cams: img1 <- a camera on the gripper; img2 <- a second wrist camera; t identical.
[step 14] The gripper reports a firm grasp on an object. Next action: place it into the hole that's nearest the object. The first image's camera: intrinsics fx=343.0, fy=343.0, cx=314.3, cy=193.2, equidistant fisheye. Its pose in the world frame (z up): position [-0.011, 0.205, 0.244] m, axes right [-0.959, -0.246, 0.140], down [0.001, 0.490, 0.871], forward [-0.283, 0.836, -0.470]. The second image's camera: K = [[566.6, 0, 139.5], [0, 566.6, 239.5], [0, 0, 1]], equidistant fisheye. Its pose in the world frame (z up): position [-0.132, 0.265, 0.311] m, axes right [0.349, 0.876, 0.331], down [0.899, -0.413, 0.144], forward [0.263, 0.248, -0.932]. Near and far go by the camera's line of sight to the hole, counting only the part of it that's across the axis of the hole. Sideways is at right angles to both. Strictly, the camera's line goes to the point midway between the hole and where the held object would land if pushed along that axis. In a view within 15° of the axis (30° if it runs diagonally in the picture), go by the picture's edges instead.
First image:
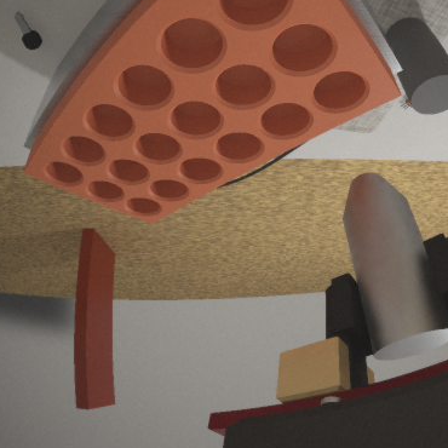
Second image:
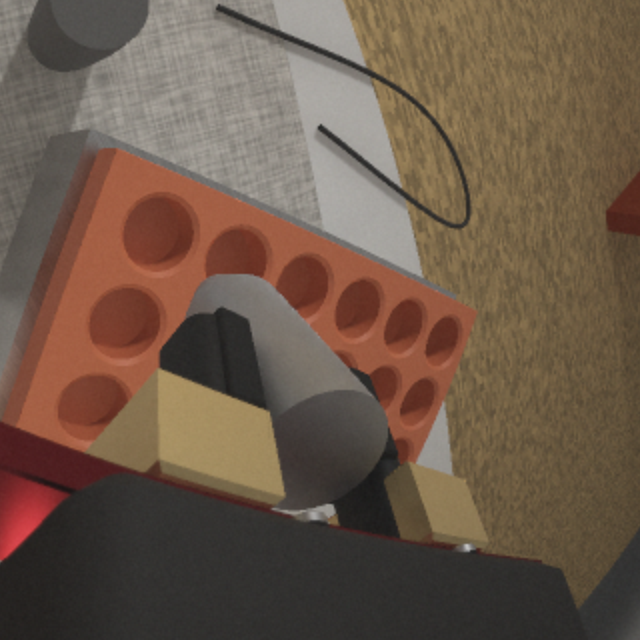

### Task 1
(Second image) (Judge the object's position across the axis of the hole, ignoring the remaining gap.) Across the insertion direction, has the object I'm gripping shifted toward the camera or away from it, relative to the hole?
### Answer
It has shifted toward the camera.

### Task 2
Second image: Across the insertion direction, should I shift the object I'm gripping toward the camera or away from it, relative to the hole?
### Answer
I should shift it away from the camera.

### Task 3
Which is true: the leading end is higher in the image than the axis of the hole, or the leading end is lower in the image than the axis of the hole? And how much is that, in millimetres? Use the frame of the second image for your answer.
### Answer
Lower, 10.8 mm

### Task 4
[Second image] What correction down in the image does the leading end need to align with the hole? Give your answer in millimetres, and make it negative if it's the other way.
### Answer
-10.8

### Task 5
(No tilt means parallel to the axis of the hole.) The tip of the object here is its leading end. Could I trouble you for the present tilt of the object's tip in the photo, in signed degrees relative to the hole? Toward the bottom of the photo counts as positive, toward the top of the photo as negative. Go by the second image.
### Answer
-13°

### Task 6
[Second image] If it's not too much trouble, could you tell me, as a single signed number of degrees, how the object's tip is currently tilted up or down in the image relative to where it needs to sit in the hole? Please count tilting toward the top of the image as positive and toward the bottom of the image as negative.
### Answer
+13°

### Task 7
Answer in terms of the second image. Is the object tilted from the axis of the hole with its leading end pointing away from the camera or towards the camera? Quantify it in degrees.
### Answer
Away, 7°
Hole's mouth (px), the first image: x=340, y=93
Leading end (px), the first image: x=366, y=185
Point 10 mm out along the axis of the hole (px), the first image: x=344, y=106
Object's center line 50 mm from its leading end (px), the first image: x=401, y=294
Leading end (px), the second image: x=218, y=298
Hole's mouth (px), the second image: x=161, y=235
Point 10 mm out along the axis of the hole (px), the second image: x=171, y=239
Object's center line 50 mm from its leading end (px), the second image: x=284, y=398
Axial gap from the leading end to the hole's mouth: 64.0 mm
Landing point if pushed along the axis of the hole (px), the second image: x=140, y=257
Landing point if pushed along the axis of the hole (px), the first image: x=338, y=78
